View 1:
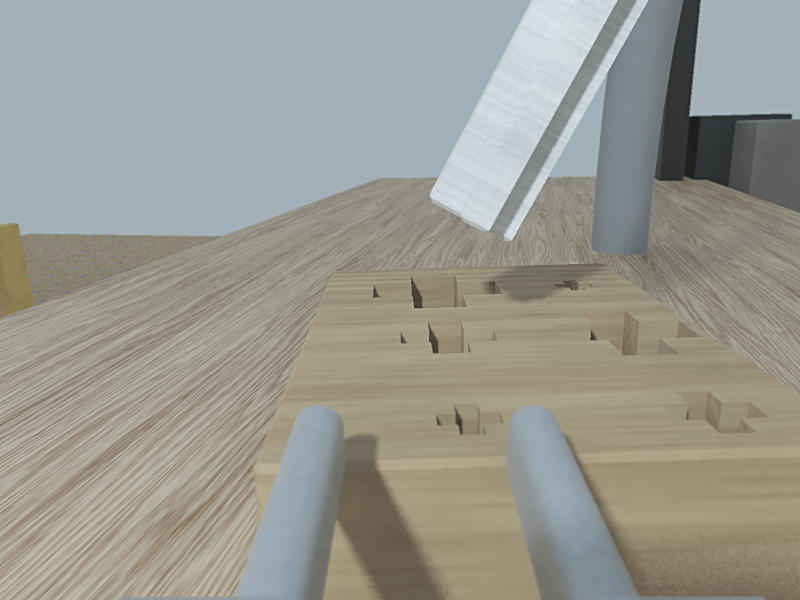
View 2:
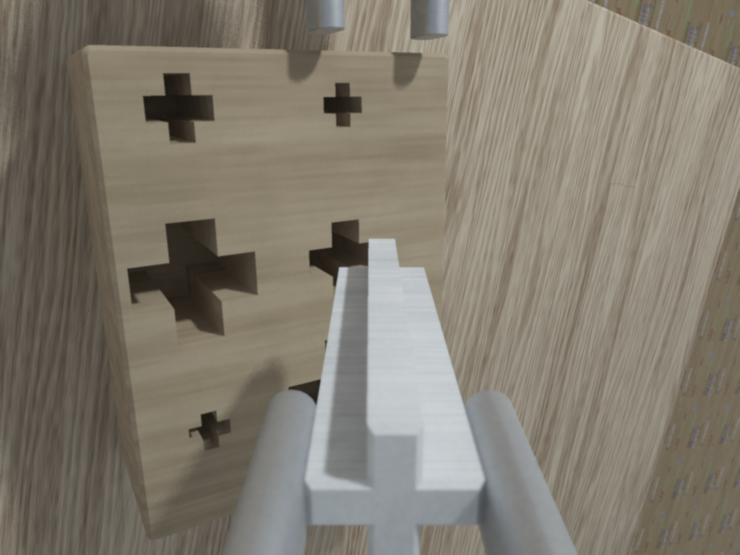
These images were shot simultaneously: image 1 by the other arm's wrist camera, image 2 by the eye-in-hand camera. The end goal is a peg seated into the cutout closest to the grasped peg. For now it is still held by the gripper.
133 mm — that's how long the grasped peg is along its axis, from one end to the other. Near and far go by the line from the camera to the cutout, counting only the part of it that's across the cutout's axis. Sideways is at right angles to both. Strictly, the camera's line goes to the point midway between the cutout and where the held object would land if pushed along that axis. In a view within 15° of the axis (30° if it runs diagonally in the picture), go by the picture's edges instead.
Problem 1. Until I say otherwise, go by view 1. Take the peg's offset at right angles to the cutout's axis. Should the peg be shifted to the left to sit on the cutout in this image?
Yes
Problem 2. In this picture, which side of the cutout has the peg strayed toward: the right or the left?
It has strayed toward the right.
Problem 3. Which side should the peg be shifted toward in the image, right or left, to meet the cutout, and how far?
Left, 7.6 mm
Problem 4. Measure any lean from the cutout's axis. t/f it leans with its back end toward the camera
false
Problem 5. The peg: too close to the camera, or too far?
Too close
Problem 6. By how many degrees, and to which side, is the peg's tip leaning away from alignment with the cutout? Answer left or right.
29 degrees, left
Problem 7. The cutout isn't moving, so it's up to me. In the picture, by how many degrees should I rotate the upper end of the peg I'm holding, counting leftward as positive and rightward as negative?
29°
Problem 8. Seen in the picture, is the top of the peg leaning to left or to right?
right
